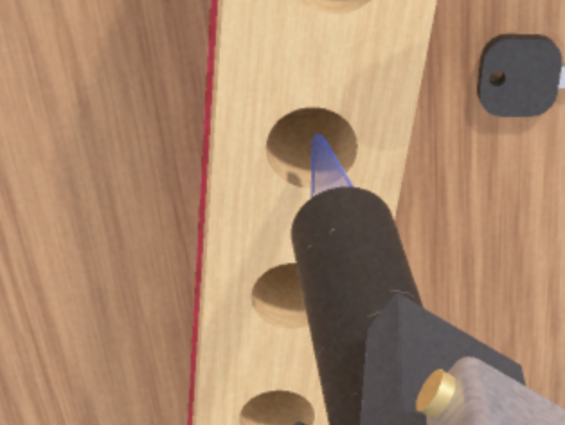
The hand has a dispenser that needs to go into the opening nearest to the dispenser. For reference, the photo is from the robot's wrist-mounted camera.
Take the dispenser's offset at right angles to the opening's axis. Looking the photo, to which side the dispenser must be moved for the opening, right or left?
Left

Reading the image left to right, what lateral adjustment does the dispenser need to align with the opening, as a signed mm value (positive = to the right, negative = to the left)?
-1.5 mm

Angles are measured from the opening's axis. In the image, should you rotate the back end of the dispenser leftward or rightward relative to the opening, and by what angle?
Leftward, 3°

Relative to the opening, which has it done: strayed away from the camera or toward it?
toward

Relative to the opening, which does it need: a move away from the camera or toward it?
away
